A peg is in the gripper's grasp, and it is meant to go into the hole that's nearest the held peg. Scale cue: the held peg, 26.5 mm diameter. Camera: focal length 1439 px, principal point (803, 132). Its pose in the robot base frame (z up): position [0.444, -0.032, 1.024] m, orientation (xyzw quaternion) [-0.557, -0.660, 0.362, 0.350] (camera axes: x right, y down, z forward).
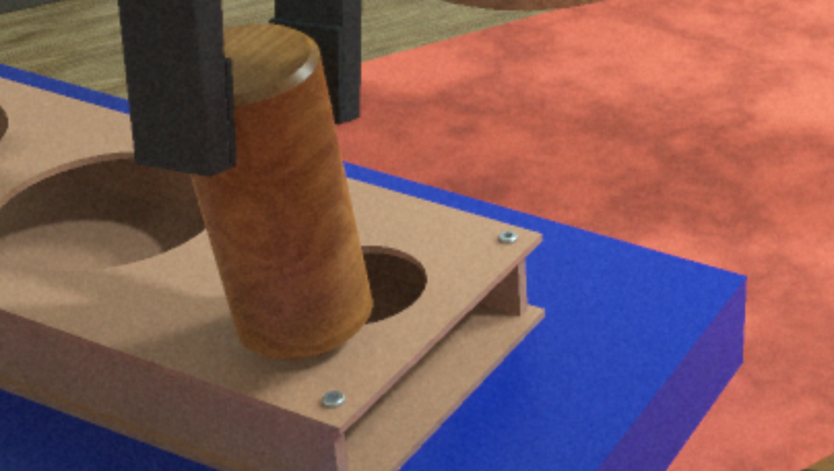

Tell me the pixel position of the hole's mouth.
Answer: (356, 284)
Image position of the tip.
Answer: (305, 317)
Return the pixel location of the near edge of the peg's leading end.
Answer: (310, 356)
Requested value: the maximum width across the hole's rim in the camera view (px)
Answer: 144 px
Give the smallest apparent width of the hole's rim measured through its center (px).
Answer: 79 px
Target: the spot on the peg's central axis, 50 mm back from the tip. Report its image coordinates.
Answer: (254, 114)
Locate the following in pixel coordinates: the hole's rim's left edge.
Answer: (283, 295)
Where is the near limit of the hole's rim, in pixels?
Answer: (362, 325)
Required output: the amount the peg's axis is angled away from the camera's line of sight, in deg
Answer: 50°
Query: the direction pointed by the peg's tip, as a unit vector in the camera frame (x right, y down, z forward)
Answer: [-0.01, 0.82, 0.58]
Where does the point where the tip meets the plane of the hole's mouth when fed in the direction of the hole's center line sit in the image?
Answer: (307, 331)
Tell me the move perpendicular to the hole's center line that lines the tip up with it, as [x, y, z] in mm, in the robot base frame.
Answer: [-17.4, 2.9, 0.0]
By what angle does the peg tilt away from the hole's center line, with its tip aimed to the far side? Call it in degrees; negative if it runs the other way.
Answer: 5
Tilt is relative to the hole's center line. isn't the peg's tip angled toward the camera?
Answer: no
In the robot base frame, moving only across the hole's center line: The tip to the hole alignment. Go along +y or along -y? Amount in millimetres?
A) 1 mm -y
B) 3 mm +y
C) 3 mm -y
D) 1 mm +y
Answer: B
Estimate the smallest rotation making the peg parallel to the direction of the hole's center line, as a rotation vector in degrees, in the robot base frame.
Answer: [-2, -6, 0]
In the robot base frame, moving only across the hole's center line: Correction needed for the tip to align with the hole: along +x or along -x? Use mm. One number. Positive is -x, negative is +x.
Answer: 17
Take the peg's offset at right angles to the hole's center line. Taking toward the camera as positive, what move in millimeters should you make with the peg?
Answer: -14 mm
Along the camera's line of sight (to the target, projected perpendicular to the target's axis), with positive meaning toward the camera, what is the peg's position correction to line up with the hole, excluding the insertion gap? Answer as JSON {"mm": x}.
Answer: {"mm": -14}
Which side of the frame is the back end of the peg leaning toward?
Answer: Left
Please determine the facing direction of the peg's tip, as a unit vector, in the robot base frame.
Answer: [-0.11, 0.03, -0.99]
